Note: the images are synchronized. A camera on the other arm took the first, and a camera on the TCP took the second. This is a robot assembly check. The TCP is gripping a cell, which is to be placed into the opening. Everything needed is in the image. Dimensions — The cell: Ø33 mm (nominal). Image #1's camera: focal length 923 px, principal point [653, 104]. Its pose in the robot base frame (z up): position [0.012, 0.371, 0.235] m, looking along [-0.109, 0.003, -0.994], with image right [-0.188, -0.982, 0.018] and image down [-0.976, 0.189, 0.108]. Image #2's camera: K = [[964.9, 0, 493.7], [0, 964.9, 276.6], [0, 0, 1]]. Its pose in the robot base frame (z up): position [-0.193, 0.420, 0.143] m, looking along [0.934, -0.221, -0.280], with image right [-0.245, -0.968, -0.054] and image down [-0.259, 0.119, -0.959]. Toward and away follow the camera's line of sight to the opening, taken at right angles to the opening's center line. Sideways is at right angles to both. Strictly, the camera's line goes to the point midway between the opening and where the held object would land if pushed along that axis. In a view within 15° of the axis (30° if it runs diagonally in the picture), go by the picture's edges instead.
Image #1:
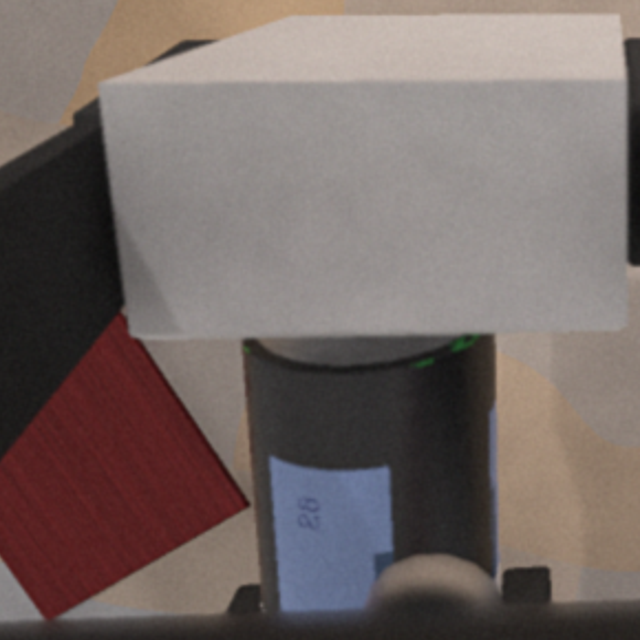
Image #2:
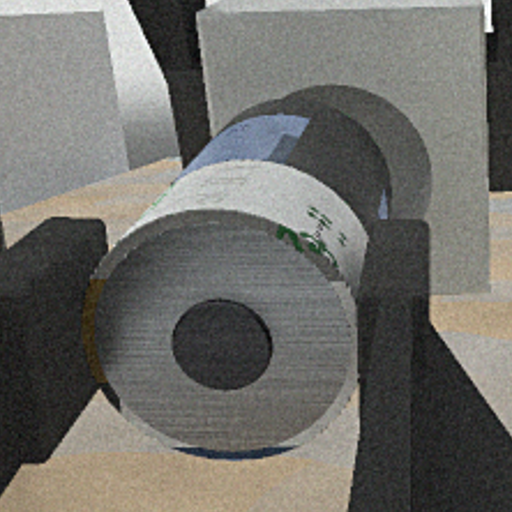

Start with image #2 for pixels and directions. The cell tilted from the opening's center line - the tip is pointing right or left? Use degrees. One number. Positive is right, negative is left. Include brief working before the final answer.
Tip at [298, 190]
50 mm back along its center line: [242, 305]
If it were straight, that would be at [250, 304]
The difference has a component of 7.2 px left
At about 8.02 px/mm, that's 7.2 / 8.02 = 0.9 mm
Its back end leans asin(0.9 / 50) = 1° that way, so its tip points right
=> 1
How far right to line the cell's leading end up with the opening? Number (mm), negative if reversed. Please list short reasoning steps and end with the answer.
Tip at [298, 190], opening at [336, 180]
Gap along the axis ≈ 10.3 mm
Pushed straight in, it lands at [305, 174]
Its miss has a component of 31.6 px left
Scale that way ≈ 5.48 px/mm
Offset = 31.6 / 5.48 = 5.8 mm
=> 5.8
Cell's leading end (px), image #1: [372, 311]
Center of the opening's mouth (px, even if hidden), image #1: [413, 236]
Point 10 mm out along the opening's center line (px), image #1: [417, 304]
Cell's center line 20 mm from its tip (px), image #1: [378, 444]
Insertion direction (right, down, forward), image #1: [0.00, -0.98, -0.21]
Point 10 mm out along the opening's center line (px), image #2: [331, 196]
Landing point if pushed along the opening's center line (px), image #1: [368, 240]
